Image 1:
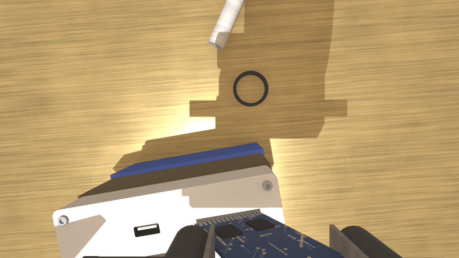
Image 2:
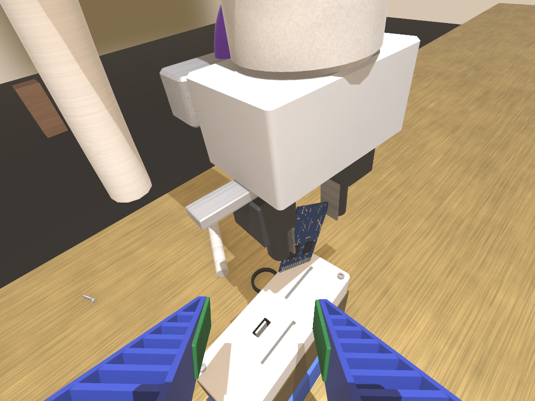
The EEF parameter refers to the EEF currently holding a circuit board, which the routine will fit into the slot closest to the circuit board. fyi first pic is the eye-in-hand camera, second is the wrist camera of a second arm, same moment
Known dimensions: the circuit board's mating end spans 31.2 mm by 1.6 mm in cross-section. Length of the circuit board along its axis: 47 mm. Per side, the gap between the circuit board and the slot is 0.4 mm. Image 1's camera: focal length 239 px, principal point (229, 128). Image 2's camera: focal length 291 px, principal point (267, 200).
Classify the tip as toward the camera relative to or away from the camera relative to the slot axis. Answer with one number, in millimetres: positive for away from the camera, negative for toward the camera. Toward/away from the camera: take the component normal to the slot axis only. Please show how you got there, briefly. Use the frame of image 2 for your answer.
Image 2: tip at (294, 266), slot at (299, 282)
Image 1: tip at (229, 219), slot at (228, 216)
Let g be the gap along the axis, d the offset away from image 2's camera, and s the offset to the right in image 2
s ≈ -2.9 mm
In image 2 it looks 10.5 mm out along the axis: 0.52 g + 0.85 d + 0.01 s = 10.5
In image 1 it looks 1.1 mm out along the axis: 0.38 g - 0.68 d + 0.62 s = 1.1
Solving: g = 14.2 mm, d = 3.7 mm
=> 3.7
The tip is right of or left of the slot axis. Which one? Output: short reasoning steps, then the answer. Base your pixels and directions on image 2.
Tip at (294, 266), slot at (299, 282)
Gap along the axis ≈ 14.2 mm
Pushed straight in, it lands at (295, 277)
Its miss has a component of 4.1 px left
Scale that way ≈ 1.41 px/mm
Offset = 4.1 / 1.41 = 2.9 mm
=> Left
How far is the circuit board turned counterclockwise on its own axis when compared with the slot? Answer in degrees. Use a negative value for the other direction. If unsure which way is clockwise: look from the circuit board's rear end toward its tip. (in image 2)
-10
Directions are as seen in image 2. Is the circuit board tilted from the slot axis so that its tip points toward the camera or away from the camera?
Toward
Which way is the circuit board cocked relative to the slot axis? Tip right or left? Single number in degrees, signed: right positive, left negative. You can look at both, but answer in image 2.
-16
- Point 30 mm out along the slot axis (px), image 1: (227, 249)
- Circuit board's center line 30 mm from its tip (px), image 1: (269, 247)
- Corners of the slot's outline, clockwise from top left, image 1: (195, 219), (259, 208), (260, 213), (196, 224)
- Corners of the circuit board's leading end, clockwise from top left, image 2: (278, 271), (308, 259), (310, 261), (279, 272)
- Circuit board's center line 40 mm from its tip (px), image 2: (311, 214)
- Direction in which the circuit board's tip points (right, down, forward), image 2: [-0.22, 0.90, 0.38]
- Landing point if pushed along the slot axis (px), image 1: (229, 206)
